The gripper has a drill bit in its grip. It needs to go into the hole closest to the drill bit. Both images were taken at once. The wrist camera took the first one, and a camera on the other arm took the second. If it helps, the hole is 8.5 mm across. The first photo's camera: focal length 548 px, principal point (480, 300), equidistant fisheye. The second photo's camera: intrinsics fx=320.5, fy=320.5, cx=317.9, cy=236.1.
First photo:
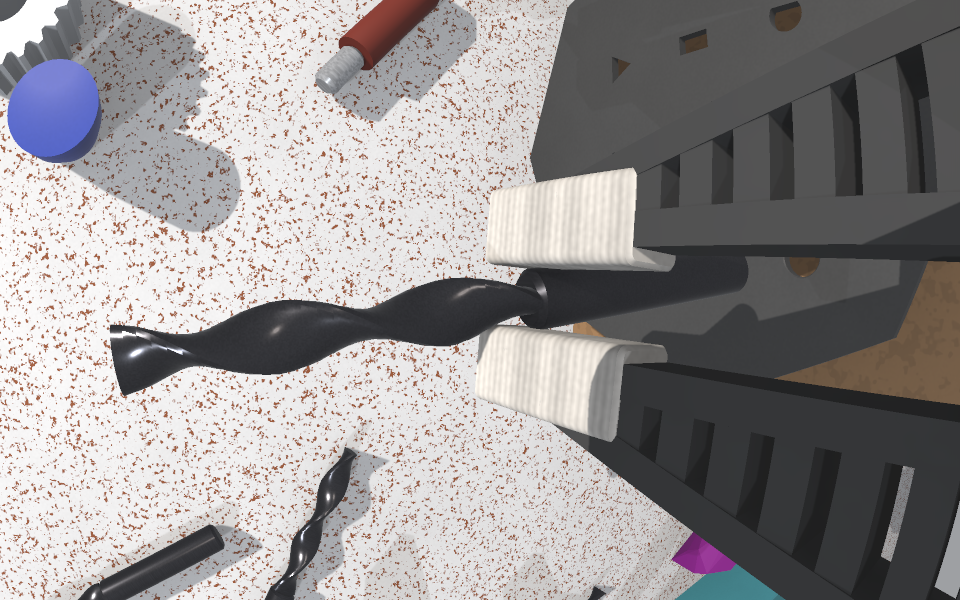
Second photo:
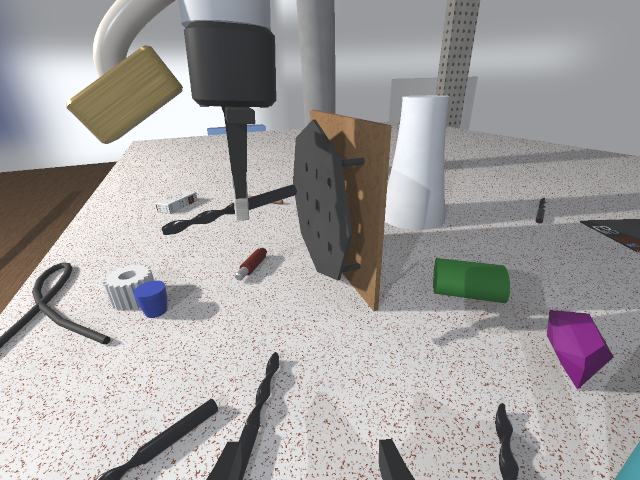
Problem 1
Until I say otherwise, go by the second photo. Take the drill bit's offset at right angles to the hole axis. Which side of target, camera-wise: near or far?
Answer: Near.
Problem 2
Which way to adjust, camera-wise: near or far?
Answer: Far.
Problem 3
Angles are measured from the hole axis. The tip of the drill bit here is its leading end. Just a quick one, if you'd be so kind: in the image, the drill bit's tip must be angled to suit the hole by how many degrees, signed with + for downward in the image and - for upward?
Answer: +9°
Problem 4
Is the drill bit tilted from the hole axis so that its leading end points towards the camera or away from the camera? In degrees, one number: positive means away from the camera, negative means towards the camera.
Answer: 5
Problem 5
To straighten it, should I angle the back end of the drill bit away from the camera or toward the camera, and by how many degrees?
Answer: Away from the camera, 5 degrees
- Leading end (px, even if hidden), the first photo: (733, 268)
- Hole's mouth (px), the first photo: (801, 256)
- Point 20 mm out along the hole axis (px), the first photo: (755, 249)
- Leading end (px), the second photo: (295, 189)
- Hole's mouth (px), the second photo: (329, 183)
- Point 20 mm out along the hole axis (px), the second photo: (303, 186)
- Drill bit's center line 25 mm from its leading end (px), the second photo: (261, 199)
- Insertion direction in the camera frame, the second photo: [0.94, -0.17, 0.30]
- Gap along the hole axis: 27.5 mm
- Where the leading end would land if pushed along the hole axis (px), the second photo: (331, 184)
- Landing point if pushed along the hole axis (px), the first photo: (801, 274)
